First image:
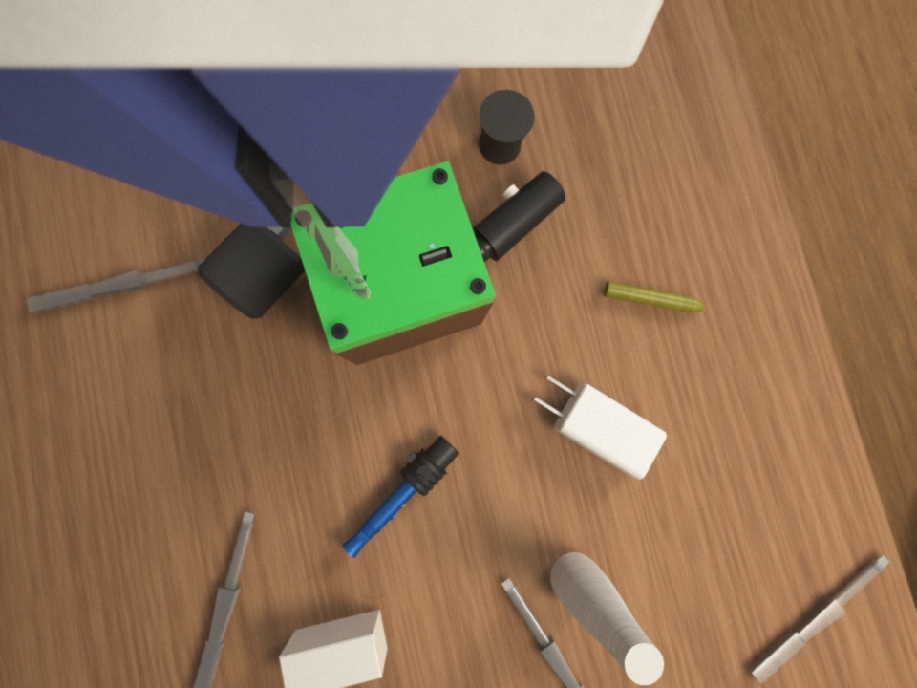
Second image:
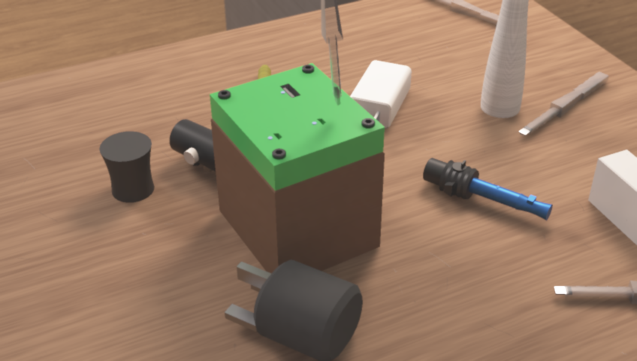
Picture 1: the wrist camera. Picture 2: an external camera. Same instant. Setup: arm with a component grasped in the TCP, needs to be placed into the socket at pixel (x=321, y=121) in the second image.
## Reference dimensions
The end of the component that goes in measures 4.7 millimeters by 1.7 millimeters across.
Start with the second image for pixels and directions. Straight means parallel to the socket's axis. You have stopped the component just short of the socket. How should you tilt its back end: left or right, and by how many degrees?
Right, 4°
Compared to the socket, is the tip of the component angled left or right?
Right.
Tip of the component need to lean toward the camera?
Yes
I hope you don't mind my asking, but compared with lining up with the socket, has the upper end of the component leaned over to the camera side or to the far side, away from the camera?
Camera side
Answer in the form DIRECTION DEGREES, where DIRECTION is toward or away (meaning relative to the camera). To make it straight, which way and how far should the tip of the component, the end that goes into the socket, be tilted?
toward 4
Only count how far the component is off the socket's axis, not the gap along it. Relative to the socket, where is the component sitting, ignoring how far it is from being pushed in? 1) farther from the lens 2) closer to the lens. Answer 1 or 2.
1
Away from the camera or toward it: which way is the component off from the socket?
away
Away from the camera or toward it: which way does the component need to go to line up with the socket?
toward
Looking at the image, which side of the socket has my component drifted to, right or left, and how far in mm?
Right, 7.4 mm
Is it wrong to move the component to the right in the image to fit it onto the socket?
Yes
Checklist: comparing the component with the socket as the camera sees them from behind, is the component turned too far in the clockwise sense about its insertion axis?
Yes
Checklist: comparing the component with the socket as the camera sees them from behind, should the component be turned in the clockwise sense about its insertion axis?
No
